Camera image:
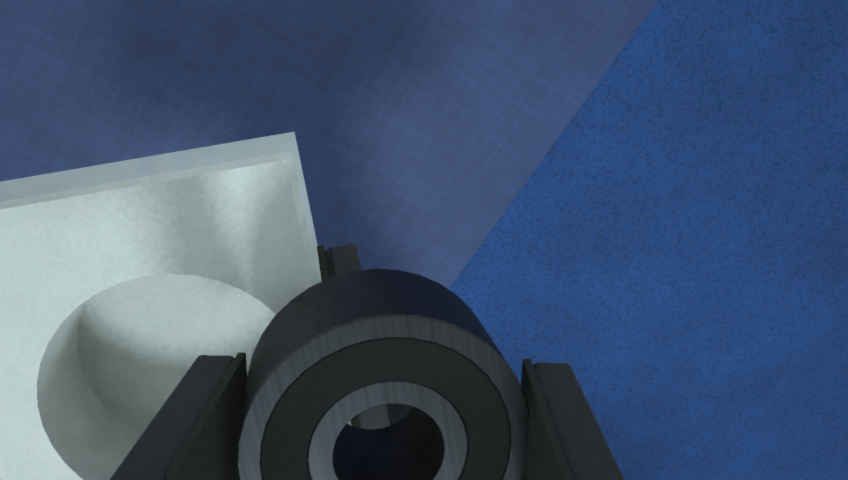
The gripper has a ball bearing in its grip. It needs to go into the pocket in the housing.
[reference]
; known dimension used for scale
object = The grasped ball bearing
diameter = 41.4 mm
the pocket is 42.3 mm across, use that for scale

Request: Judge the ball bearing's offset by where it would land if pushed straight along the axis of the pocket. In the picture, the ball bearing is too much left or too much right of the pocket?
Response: Too much right

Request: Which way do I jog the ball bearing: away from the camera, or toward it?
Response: away

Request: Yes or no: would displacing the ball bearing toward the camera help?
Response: No
